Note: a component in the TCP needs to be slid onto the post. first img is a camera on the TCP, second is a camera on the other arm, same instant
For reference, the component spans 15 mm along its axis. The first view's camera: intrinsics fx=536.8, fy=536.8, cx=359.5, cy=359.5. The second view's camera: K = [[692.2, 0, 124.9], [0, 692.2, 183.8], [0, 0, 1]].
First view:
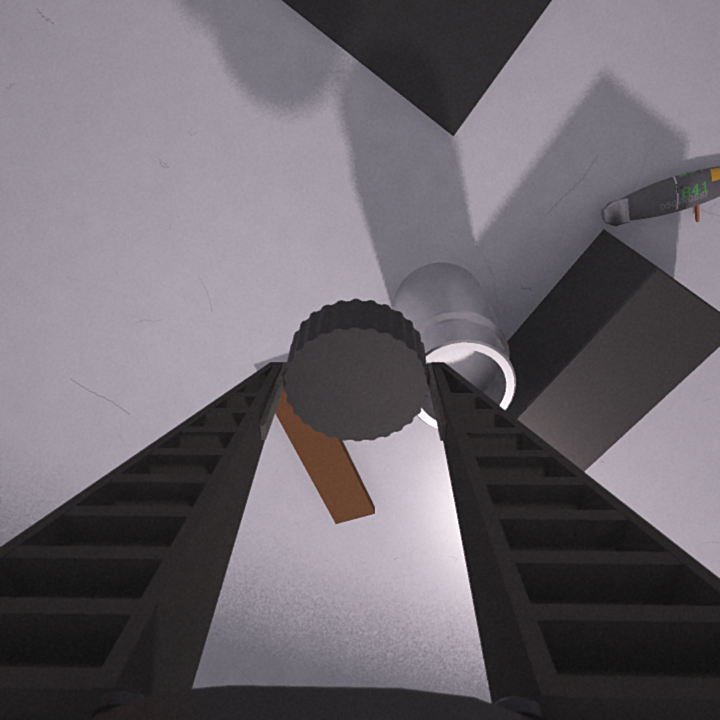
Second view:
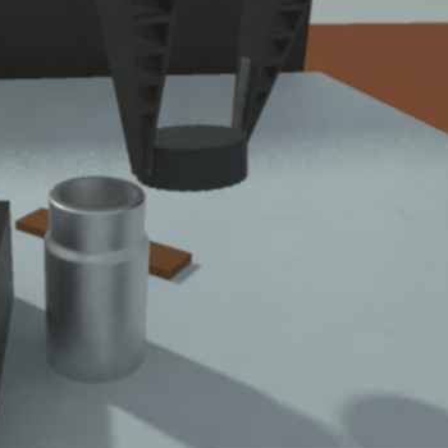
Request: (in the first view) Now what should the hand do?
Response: Swing the component's tail end 7 deg toward the viewer, pivoting on its leading end. Shift the component 29.8 mm to the right and 17.5 mm away from the viewer. Then guide it straight on.
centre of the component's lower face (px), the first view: x=357, y=357
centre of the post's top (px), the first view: x=461, y=389
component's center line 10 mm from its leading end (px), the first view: x=356, y=378
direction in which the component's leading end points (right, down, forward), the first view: [0.02, -0.58, 0.81]
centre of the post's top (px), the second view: x=97, y=192
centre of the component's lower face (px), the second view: x=191, y=175
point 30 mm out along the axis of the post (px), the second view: x=97, y=109
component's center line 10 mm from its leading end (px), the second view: x=191, y=148
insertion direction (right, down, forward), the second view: [-0.02, 0.93, 0.37]
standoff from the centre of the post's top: 3.8 mm
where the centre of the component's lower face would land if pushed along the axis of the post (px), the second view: x=191, y=185
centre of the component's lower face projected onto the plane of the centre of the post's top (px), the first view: x=357, y=351
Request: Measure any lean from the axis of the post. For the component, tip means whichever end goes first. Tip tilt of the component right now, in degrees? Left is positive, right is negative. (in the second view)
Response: -5°
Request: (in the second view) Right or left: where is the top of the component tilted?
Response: left
